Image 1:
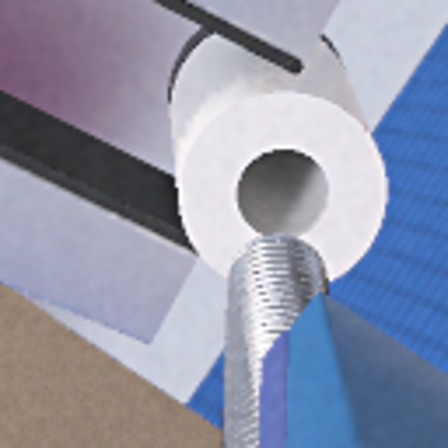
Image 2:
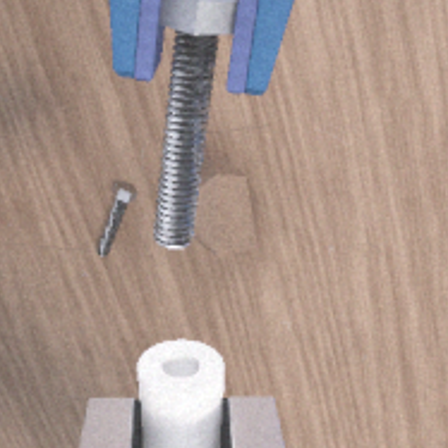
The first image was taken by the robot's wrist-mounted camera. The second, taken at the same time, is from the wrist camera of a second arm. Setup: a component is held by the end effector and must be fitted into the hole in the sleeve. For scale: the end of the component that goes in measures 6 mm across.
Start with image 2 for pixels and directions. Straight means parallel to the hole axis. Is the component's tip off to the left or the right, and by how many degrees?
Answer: The left, 7°
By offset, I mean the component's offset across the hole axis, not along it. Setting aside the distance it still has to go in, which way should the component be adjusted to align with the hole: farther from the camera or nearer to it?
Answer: Farther
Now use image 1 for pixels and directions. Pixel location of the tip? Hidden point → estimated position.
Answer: (277, 278)
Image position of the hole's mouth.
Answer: (283, 194)
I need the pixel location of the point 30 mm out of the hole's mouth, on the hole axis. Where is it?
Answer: (318, 336)
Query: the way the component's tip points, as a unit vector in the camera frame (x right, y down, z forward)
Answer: [0.00, -0.50, 0.87]
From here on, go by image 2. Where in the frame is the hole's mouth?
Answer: (180, 365)
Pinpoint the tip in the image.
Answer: (172, 239)
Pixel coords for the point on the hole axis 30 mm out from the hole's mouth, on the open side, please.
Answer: (179, 205)
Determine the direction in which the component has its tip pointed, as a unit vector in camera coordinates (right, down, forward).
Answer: [-0.11, 0.80, 0.59]
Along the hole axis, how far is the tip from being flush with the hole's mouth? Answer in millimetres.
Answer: 25.9 mm
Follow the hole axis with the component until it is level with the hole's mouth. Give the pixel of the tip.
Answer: (174, 376)
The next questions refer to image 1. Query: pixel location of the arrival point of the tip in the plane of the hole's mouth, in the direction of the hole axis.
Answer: (252, 163)
